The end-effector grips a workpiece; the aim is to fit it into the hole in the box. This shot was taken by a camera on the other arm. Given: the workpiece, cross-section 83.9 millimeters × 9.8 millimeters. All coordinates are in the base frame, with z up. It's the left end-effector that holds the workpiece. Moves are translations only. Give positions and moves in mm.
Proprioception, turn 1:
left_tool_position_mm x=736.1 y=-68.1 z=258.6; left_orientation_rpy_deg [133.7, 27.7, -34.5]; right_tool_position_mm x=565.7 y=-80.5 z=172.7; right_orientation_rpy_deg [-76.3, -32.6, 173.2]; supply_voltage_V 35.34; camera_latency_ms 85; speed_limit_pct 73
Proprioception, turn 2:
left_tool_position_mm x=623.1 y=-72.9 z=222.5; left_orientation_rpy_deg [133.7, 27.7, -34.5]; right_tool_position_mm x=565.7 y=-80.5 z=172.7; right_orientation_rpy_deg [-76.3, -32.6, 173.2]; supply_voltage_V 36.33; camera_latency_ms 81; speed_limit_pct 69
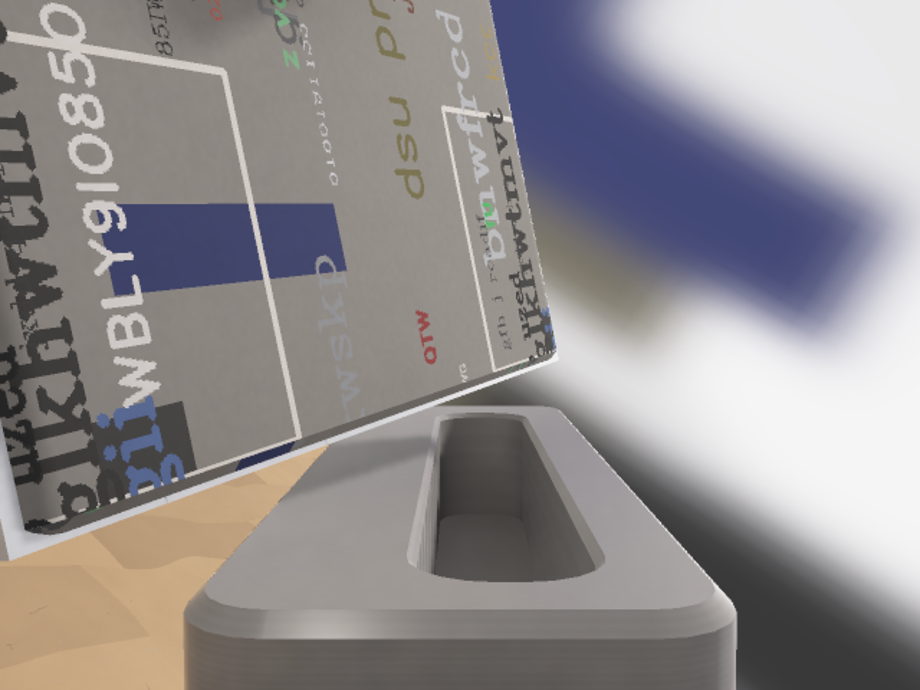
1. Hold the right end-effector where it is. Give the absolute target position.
x=565.7 y=-80.5 z=172.7

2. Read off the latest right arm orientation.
[-76.3, -32.6, 173.2]
